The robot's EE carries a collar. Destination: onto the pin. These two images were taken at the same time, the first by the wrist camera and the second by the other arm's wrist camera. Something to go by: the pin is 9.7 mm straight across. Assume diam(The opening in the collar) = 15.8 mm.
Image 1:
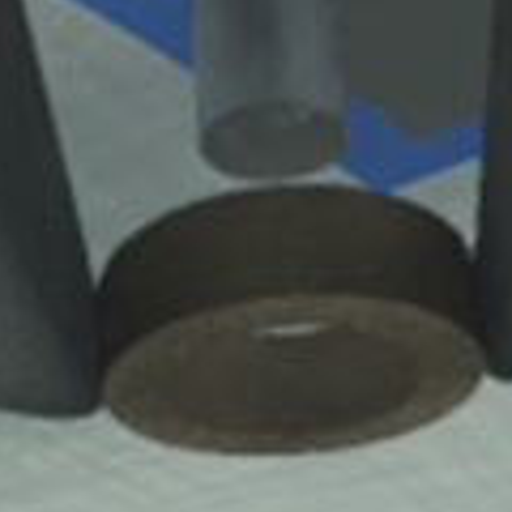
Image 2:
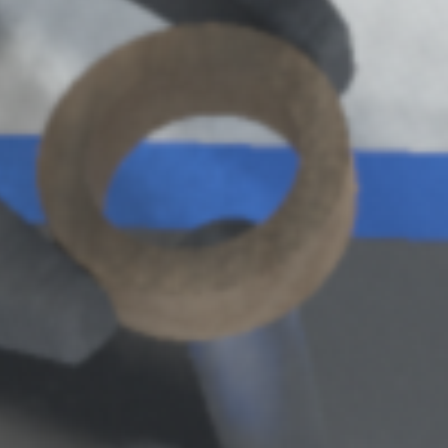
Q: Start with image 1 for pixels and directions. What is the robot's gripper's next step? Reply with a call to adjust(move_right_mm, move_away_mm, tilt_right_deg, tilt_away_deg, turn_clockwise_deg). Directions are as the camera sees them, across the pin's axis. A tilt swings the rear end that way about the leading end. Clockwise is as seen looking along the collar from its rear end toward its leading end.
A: adjust(0.0, 0.3, 0, 0, 0)
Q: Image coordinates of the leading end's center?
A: (285, 277)
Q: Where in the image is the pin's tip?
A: (273, 142)
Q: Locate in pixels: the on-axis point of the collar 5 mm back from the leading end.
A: (291, 346)
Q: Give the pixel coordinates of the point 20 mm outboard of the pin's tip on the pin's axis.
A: (296, 408)
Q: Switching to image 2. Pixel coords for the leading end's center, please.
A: (207, 203)
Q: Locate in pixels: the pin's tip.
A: (227, 270)
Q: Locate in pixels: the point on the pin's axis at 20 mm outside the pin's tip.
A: (193, 146)
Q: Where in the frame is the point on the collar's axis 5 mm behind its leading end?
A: (198, 172)
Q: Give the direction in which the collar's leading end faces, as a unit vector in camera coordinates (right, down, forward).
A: [-0.01, 0.57, 0.82]
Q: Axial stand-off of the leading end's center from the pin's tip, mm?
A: 11 mm
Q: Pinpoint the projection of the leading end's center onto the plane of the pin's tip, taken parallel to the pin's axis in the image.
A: (224, 267)
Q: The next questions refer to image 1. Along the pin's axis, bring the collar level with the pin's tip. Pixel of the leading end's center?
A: (274, 140)
